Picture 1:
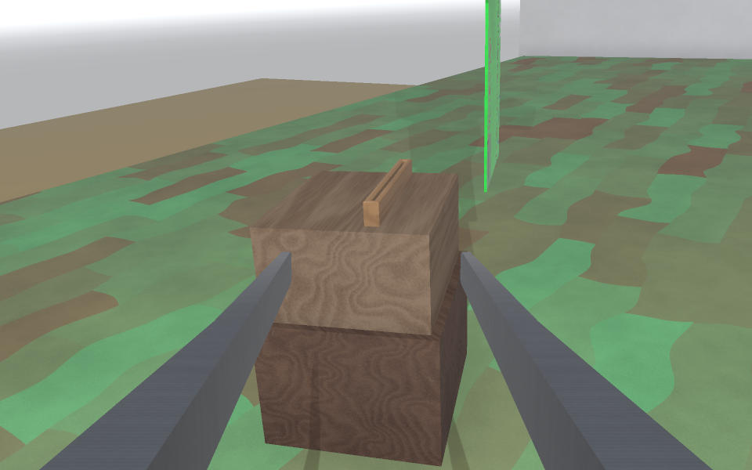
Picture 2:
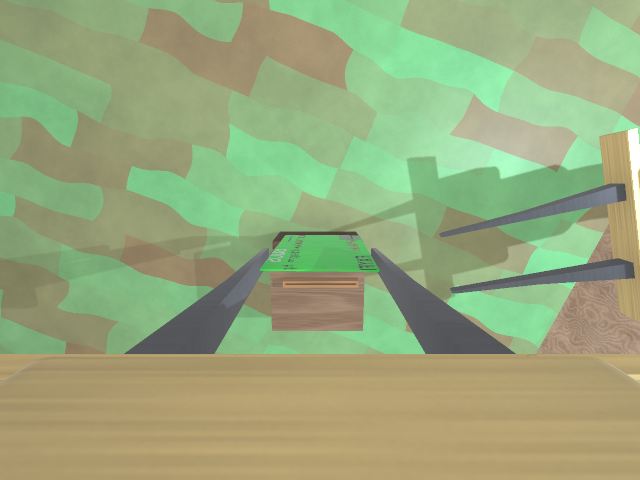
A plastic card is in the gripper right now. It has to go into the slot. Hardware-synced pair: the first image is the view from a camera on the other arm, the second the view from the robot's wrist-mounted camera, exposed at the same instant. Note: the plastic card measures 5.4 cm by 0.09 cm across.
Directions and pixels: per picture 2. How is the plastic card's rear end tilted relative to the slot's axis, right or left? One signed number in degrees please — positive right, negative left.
-1.3
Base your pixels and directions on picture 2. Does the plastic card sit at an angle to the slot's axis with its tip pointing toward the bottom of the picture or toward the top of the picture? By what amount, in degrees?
up, 0.3°
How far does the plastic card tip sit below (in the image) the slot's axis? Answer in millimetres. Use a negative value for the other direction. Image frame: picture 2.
-38.9
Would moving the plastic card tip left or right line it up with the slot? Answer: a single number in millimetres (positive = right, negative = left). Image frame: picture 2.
-1.3
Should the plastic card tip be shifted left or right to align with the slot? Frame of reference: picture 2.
left
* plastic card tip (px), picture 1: [492, 172]
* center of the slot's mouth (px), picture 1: [389, 178]
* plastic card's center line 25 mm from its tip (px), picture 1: [492, 103]
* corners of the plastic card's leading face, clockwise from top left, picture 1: [496, 156], [498, 156], [487, 191], [484, 191]
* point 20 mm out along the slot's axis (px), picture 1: [387, 126]
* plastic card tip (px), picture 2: [322, 235]
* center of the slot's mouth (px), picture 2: [320, 284]
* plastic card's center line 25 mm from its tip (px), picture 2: [321, 242]
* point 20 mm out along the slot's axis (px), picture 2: [320, 294]
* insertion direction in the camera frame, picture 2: [0.00, -0.19, 0.98]
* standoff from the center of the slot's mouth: 3.5 mm
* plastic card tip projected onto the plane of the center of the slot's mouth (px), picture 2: [322, 234]
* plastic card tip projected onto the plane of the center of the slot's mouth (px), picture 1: [491, 181]
